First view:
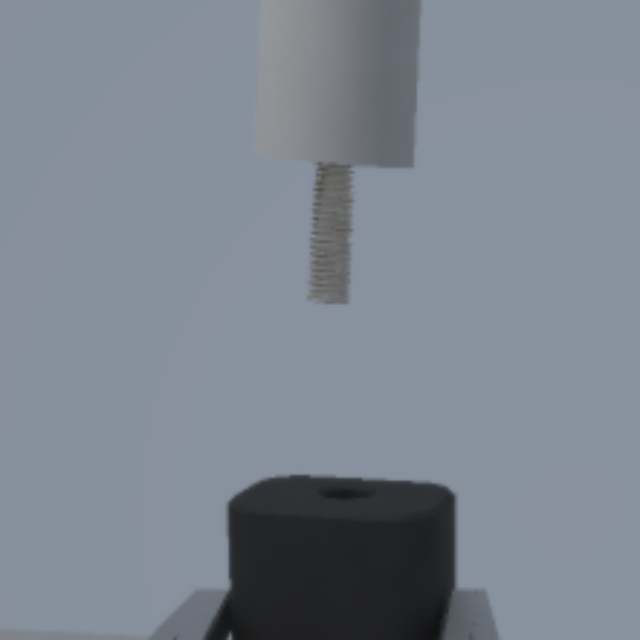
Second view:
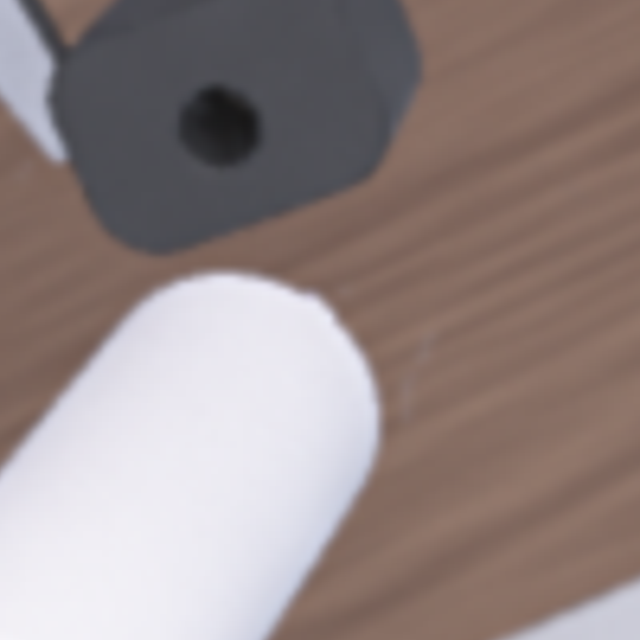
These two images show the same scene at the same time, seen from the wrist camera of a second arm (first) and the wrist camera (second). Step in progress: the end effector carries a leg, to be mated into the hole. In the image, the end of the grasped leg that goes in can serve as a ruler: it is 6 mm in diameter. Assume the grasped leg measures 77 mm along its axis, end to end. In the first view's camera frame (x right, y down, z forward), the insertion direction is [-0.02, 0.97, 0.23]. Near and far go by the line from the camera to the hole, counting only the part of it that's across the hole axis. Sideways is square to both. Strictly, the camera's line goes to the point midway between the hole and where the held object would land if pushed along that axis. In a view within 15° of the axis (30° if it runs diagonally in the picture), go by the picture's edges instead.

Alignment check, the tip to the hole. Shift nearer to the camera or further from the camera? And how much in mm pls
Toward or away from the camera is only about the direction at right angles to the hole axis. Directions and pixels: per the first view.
Nearer, 14 mm
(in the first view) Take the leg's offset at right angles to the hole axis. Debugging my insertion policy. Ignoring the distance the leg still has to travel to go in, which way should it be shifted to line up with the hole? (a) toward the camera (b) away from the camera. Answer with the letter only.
a
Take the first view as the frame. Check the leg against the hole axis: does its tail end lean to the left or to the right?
Right
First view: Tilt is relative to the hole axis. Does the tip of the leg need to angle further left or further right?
Further right
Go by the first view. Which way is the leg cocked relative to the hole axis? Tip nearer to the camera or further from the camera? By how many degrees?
Further, 3°
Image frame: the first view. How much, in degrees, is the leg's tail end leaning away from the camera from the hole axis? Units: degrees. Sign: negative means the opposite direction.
-3
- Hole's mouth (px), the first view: (348, 492)
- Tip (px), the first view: (328, 300)
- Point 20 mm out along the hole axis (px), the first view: (346, 339)
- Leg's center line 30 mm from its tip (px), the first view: (338, 71)
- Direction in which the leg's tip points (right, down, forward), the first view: [-0.09, 0.96, 0.27]
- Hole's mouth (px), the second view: (218, 129)
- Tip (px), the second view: (298, 327)
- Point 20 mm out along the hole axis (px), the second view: (170, 198)
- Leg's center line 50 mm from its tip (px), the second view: (112, 586)
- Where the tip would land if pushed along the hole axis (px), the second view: (343, 235)
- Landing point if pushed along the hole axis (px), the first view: (331, 470)
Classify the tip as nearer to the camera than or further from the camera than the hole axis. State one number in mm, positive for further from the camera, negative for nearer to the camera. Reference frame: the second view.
3
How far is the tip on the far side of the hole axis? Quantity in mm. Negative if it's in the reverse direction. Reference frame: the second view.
3
